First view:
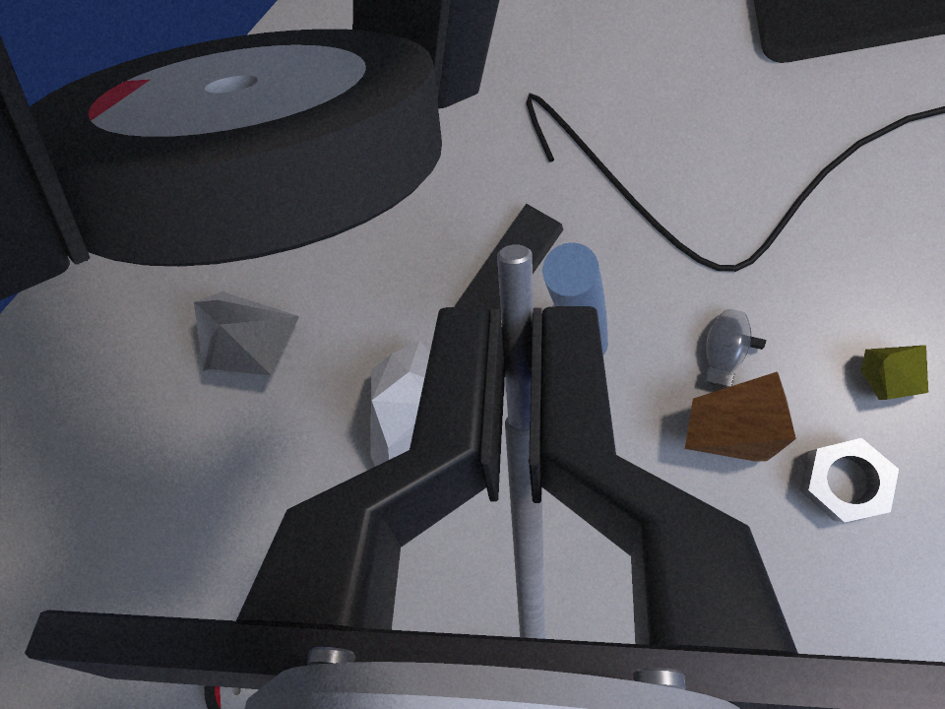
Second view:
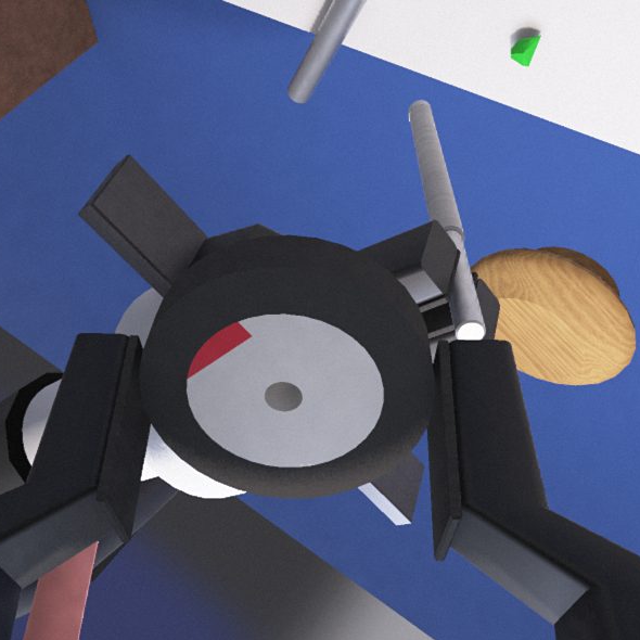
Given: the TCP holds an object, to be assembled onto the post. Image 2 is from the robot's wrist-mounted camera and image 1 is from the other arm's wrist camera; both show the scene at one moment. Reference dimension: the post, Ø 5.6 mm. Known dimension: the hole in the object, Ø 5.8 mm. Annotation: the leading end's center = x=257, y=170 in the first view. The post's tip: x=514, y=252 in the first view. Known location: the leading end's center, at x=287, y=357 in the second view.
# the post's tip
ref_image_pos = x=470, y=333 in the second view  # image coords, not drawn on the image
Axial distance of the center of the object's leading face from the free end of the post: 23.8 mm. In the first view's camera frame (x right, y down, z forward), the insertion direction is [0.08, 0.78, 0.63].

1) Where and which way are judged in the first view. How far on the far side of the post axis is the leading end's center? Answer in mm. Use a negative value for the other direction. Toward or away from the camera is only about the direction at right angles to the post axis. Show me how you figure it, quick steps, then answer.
The first view: leading end at x=257, y=170, post at x=514, y=252
The second view: leading end at x=287, y=357, post at x=470, y=333
Let g be the gap along the axis, d the offset away from the first view's camera, and s the offset to the right in the first view
s ≈ -33.0 mm
In the first view it looks 11.6 mm out along the axis: 0.86 g + 0.5 d + 0.09 s = 11.6
In the second view it looks -28.5 mm across the axis (right is positive): 0.82 d + 0.58 s = -28.5
Solving: g = 23.6 mm, d = -11.4 mm
=> -11.4

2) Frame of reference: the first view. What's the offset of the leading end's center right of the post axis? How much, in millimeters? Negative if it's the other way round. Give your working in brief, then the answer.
Leading end at x=257, y=170, post at x=514, y=252
Gap along the axis ≈ 23.8 mm
Pushed straight on, it lands at x=304, y=327
Its miss has a component of 219.0 px left
Scale that way ≈ 6.64 px/mm
Offset = 219.0 / 6.64 = 33.0 mm
=> -33.0

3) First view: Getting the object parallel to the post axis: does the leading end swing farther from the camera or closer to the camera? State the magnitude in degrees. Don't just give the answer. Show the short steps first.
If it were straight, the object would be seen about 69° from end-on
It's seen about 69° from end-on
Its back end leans 69 - 69 = 0°
=> 0°

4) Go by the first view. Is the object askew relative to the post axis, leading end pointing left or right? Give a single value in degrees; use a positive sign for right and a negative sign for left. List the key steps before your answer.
Leading end at x=257, y=170
10 mm back along its center line: x=231, y=85
If it were straight, that would be at x=231, y=85
The difference has a component of 0.0 px right
At about 9.14 px/mm, that's 0.0 / 9.14 = 0.0 mm
Its back end leans asin(0.0 / 10) = 0° that way
=> 0
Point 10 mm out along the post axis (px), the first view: x=511, y=194
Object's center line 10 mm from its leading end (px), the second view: x=283, y=396
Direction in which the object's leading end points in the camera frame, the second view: [0.13, -0.62, 0.77]
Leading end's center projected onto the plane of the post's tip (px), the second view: x=295, y=283
